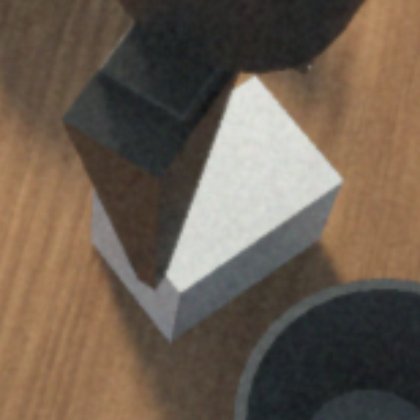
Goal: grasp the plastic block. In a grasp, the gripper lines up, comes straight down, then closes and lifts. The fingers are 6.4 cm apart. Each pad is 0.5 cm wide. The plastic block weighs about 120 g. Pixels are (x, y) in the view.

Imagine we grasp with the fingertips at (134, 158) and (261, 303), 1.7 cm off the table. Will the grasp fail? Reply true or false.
false
